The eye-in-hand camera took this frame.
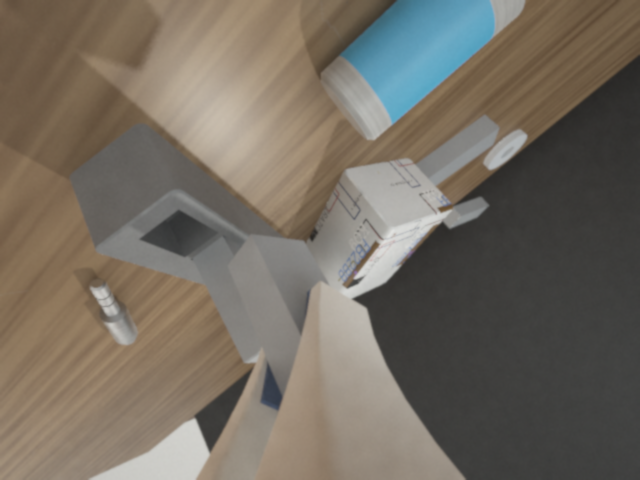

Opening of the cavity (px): x=182, y=235
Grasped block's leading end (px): x=266, y=251
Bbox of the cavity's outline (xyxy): [138, 209, 218, 257]
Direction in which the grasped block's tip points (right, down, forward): [-0.46, -0.73, 0.50]
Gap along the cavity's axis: 20.3 mm
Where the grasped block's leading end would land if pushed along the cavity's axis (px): x=239, y=206

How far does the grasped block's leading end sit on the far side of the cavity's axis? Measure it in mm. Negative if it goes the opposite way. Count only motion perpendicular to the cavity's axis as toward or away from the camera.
-0.7

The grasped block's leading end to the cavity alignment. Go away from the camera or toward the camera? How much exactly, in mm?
Away, 0.7 mm

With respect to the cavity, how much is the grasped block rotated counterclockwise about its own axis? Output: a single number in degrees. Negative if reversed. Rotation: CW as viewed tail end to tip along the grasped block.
27

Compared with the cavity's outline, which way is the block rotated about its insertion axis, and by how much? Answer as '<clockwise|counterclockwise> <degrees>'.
counterclockwise 27

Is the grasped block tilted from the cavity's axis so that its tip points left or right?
Right

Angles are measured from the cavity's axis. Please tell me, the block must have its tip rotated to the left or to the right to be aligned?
To the left.

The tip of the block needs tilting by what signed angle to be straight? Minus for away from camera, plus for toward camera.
+7°

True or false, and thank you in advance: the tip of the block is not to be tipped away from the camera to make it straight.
True
